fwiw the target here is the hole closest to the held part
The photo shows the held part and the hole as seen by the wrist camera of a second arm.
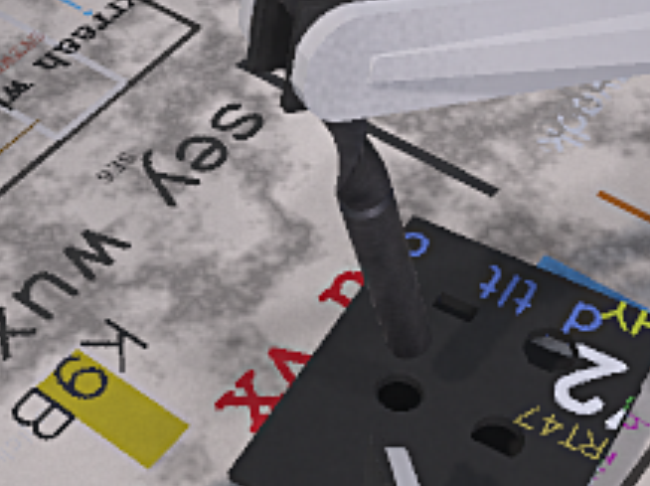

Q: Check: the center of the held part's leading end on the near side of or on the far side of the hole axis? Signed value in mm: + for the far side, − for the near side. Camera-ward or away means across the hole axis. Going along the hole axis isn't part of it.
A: -4

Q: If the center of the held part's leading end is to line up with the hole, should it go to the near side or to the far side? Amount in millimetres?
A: 4 mm to the far side

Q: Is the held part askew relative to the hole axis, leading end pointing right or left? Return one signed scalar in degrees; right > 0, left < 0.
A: 13

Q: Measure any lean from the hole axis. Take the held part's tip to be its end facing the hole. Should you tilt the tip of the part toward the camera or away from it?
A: toward

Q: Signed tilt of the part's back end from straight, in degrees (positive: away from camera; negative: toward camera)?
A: -9°

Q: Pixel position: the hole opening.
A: x=400, y=391

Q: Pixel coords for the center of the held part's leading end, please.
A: x=409, y=341

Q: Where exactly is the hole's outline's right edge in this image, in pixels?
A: x=423, y=394

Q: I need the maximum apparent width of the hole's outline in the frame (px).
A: 46

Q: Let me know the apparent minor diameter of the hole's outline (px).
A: 38

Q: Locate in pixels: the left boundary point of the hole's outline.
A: x=377, y=387

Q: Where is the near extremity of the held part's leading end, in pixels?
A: x=407, y=357

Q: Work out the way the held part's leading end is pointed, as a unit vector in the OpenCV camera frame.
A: [0.30, 0.40, 0.87]

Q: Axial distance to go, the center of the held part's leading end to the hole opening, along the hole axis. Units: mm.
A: 21 mm

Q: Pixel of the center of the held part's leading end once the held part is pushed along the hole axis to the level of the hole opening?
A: x=398, y=408
